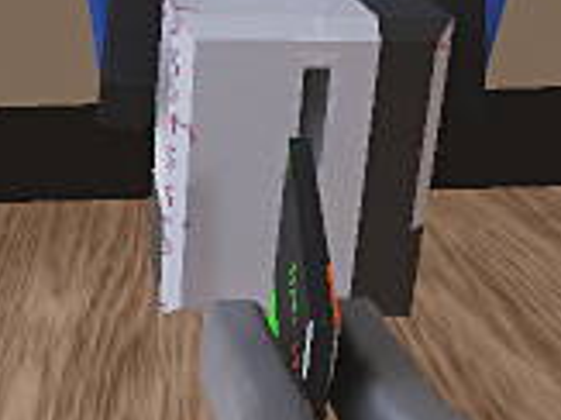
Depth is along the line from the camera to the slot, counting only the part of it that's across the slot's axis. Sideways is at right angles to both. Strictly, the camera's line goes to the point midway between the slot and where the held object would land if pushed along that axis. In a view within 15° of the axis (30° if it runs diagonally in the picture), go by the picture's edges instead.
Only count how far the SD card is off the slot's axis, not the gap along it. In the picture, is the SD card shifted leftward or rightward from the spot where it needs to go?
It's shifted leftward.

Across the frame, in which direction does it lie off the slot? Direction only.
left

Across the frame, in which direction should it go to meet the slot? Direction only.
right

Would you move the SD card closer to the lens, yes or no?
Yes

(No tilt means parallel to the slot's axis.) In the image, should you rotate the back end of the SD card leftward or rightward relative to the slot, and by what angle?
Rightward, 9°

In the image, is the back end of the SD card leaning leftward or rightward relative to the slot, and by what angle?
Leftward, 9°

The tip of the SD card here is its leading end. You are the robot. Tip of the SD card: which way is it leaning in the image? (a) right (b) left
a
